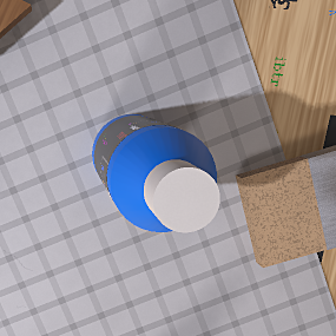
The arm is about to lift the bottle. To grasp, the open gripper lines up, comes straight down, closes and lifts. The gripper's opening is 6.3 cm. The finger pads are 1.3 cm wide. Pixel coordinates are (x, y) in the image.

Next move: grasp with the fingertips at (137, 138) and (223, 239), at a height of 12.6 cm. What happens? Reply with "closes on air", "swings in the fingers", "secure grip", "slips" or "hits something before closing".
secure grip
